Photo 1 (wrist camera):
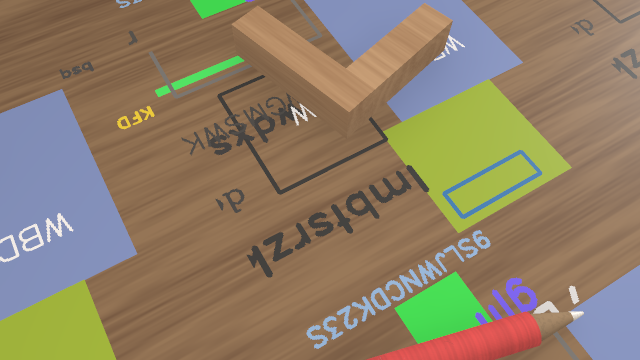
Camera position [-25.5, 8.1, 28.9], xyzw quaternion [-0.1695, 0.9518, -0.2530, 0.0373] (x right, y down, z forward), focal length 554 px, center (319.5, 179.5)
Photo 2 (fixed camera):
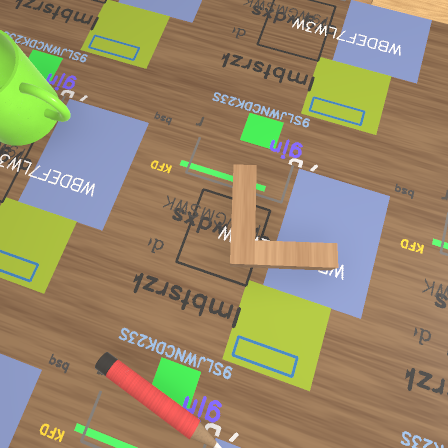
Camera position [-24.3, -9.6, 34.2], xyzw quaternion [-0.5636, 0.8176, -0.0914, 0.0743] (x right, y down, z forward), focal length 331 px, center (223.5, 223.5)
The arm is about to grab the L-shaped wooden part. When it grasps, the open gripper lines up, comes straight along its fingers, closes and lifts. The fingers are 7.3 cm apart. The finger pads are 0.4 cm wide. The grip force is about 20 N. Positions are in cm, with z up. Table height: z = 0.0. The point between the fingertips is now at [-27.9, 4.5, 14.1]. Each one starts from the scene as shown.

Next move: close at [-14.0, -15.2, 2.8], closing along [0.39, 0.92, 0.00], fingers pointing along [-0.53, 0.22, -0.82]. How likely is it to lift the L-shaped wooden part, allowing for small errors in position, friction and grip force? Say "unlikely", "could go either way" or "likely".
could go either way

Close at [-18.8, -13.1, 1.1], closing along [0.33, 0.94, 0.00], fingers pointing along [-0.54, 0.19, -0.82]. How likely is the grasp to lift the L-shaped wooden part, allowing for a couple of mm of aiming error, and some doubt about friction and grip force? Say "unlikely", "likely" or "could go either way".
likely

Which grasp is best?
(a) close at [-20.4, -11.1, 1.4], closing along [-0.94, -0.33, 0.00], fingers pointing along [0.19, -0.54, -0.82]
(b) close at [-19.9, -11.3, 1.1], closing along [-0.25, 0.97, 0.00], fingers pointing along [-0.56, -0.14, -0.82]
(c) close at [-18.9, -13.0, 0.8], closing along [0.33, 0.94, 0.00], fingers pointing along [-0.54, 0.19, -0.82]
(c)

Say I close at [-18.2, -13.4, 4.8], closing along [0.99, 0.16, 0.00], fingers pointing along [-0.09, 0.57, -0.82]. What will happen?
The fingers miss it, and close on air.

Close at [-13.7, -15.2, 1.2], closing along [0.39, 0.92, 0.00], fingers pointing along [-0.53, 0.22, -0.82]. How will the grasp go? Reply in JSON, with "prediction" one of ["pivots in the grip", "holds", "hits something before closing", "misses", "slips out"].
{"prediction": "holds"}
